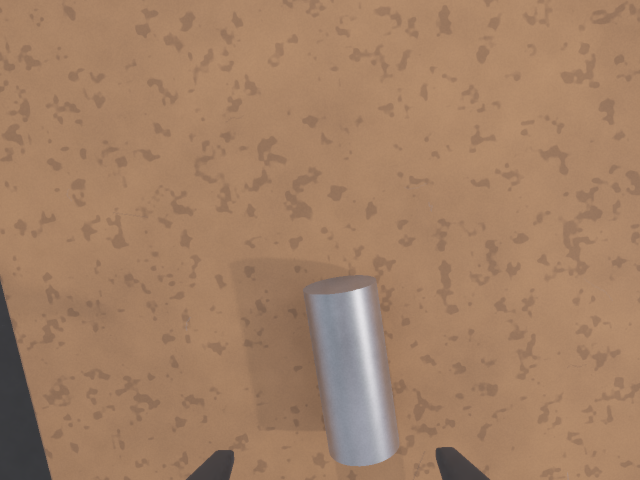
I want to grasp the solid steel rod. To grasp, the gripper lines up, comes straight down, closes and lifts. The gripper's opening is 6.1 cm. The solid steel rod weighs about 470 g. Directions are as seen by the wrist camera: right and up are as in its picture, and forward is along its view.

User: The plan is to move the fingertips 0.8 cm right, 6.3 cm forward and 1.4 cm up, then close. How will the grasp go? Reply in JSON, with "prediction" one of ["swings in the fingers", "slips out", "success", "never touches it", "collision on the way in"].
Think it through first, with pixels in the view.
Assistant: Open fingertips: [278, 363] and [423, 360]
Their height above the table: 2.6 cm
Way in: clear.
The fingers overlap it by 0.6 cm from their tips.
They meet a corner or a slope.
That's too steep for friction to hold.
Answer: {"prediction": "slips out"}
